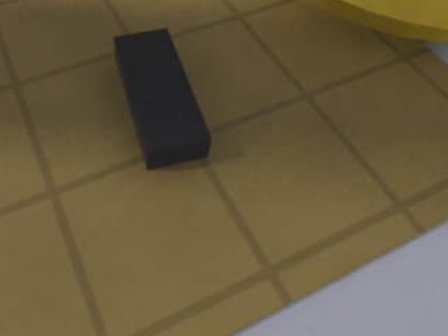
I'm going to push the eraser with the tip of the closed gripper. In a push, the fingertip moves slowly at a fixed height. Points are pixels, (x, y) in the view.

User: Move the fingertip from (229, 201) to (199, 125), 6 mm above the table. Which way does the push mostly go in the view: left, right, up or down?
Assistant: up

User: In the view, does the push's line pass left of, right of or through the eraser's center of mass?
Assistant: Right of it

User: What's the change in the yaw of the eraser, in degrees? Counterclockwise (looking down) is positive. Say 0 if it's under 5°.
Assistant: 10
